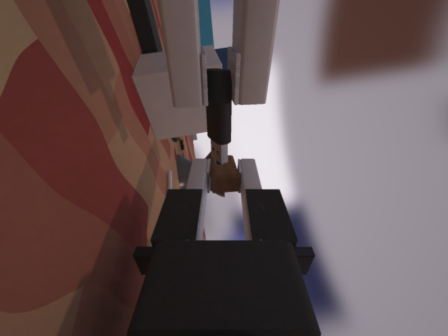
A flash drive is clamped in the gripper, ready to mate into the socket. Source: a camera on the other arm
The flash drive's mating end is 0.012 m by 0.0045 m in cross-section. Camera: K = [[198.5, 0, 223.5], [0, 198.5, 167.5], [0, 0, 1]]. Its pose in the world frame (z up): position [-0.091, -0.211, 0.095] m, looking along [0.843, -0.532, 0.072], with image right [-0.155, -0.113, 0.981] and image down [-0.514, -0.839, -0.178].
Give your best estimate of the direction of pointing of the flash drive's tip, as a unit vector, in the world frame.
[-0.01, -0.99, -0.11]

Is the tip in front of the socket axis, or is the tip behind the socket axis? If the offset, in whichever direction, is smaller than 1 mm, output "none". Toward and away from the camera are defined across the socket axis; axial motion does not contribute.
in front

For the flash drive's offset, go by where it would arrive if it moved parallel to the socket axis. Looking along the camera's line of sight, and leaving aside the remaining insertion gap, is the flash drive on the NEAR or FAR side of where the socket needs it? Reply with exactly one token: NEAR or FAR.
NEAR

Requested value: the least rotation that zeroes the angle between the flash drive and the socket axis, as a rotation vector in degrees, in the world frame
[0, 0, 1]

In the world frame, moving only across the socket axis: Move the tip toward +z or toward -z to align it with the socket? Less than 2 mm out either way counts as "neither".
+z

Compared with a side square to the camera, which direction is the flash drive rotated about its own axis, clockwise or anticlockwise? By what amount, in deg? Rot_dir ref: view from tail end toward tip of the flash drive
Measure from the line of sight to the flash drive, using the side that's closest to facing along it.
28° anticlockwise

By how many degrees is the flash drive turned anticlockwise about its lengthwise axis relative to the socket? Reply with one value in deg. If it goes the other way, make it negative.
24

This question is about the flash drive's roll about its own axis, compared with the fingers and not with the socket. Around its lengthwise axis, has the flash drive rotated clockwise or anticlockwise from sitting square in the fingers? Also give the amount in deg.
22° anticlockwise

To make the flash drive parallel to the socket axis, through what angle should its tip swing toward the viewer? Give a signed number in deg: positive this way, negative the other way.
-1

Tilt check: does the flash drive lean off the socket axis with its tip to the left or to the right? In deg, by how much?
0°

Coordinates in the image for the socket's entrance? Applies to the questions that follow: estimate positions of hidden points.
(219, 161)

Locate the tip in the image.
(219, 158)

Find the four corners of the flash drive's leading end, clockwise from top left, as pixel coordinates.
(210, 155), (217, 153), (228, 162), (221, 164)

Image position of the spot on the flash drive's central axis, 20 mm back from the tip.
(218, 124)

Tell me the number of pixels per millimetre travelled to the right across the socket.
1.2

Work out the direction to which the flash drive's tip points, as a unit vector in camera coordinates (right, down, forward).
[0.00, 0.86, 0.51]

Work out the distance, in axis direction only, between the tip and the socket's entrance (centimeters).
2.87

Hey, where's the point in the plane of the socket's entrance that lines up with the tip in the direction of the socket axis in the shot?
(220, 198)

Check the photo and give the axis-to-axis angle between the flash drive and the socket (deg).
1
